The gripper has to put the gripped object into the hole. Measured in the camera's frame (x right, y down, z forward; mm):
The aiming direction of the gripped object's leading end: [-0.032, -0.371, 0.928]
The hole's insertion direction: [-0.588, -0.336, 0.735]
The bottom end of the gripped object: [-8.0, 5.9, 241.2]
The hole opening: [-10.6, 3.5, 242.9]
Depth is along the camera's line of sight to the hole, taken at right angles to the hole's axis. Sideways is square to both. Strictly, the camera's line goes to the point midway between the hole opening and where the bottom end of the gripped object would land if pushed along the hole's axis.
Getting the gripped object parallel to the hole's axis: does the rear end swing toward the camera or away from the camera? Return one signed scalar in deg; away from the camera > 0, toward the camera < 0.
+29

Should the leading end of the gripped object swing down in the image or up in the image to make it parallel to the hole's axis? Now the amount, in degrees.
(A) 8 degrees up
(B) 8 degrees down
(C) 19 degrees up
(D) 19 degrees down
D

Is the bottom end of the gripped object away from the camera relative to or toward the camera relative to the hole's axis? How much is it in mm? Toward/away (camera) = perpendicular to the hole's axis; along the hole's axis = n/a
Away, 1.5 mm

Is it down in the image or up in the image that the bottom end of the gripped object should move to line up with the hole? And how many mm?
Up, 0.7 mm
